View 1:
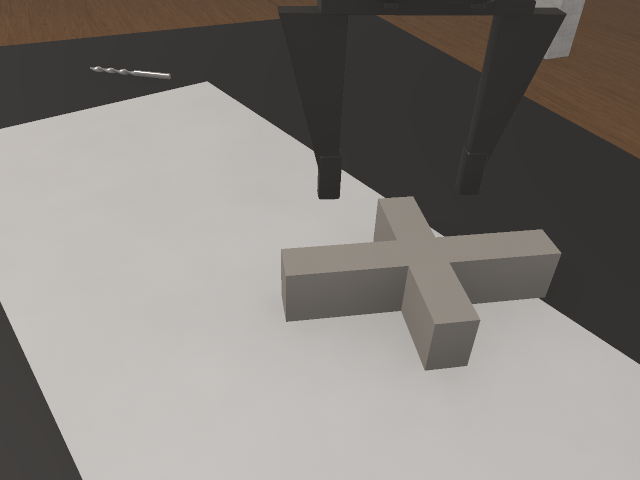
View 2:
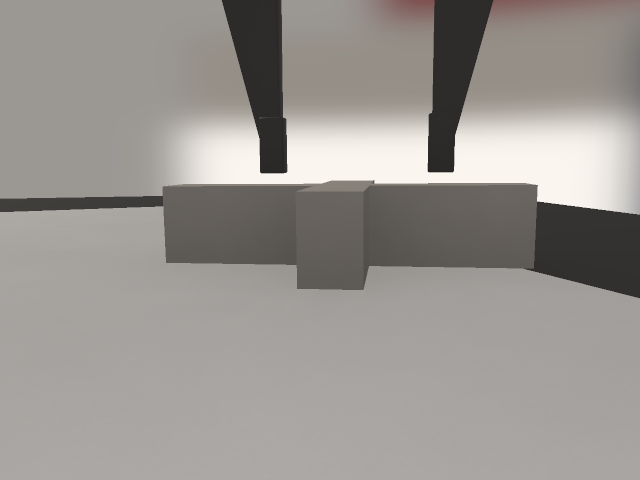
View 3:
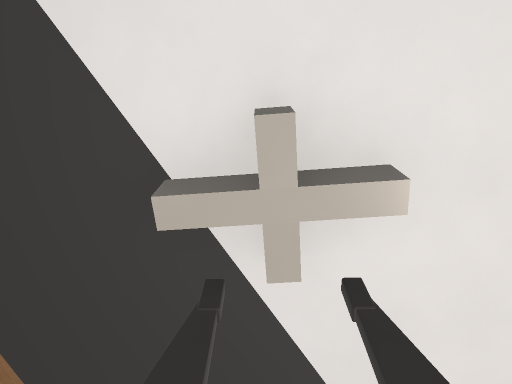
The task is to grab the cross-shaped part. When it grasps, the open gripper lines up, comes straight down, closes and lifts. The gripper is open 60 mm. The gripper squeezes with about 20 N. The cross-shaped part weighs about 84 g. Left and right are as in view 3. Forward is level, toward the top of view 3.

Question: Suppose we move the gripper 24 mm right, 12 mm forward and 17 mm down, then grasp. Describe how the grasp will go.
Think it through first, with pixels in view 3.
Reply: Open fingertips: (270, 249) and (379, 248)
Their height above the table: 13 mm
Way in: a finger hits the cross-shaped part at (269, 256).
Answer: A finger hits the cross-shaped part on the way in.

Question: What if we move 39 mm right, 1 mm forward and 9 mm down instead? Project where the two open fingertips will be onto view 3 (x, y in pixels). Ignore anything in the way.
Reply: (298, 274) and (410, 273)

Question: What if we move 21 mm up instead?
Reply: (220, 313) and (351, 311)
